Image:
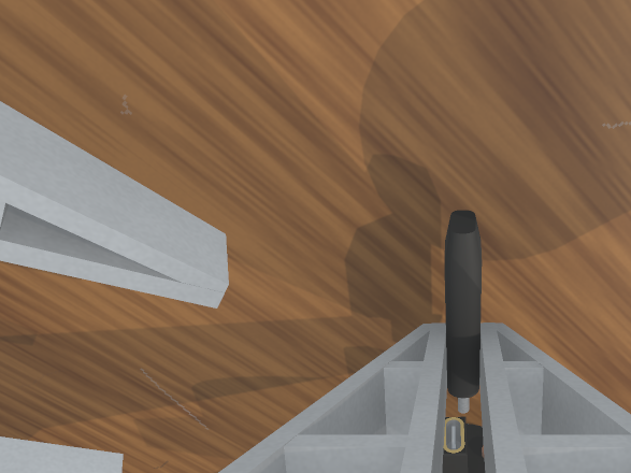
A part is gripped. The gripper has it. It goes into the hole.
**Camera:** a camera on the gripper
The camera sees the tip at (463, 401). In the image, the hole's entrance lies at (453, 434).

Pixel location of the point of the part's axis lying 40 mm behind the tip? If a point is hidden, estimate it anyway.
(463, 245)
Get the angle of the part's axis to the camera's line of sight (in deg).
46°
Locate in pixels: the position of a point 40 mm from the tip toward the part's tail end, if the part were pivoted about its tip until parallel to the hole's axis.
(457, 246)
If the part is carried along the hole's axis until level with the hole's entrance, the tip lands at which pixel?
(463, 412)
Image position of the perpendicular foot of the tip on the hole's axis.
(452, 422)
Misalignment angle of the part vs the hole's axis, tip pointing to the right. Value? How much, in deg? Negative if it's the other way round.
-2
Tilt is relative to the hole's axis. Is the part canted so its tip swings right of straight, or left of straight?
Left
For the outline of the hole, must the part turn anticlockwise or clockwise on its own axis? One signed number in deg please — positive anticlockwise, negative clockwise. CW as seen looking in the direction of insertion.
2
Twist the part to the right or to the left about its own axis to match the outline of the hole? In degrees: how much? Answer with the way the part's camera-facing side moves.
Right, 2°
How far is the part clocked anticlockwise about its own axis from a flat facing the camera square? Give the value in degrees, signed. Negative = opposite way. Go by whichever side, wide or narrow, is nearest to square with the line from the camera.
0
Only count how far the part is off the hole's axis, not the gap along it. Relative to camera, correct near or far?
Near
